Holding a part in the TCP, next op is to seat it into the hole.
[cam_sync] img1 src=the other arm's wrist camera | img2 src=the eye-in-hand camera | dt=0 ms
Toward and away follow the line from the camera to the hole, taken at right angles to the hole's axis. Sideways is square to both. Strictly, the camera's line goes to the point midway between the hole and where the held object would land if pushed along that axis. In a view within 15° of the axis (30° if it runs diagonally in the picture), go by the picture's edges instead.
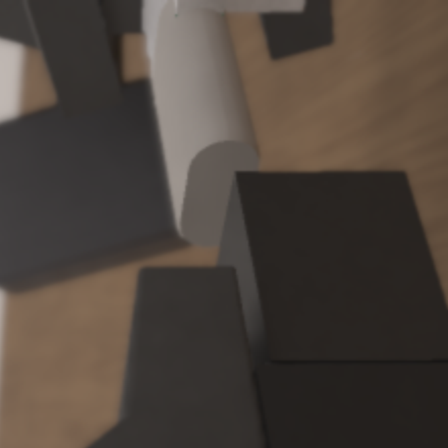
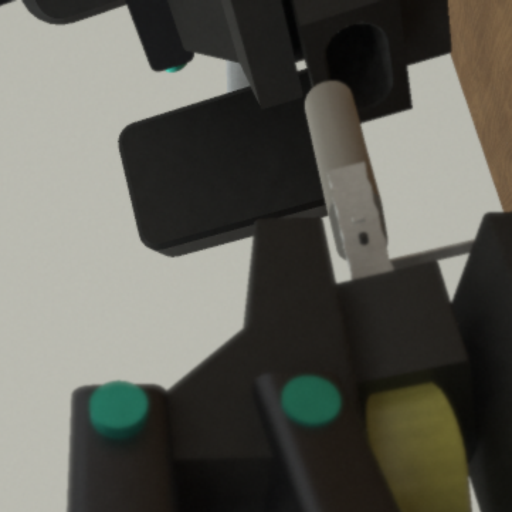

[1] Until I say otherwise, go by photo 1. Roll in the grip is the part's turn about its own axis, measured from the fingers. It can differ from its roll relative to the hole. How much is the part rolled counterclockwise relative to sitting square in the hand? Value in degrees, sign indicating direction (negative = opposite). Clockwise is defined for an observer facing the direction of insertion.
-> 17
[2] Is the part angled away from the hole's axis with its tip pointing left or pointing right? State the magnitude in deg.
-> 1° right
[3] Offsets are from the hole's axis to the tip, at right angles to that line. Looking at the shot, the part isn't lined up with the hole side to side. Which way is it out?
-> Left
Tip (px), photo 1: [218, 196]
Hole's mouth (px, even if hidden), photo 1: [295, 263]
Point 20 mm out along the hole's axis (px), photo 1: [260, 106]
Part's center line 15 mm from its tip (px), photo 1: [195, 85]
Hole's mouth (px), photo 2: [358, 69]
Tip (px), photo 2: [331, 116]
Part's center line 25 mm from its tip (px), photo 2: [365, 252]
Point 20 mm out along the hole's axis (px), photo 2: [390, 165]
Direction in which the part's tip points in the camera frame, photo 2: [-0.01, -0.77, 0.63]
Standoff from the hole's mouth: 8.0 mm
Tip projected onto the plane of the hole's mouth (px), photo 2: [321, 80]
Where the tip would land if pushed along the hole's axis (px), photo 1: [230, 263]
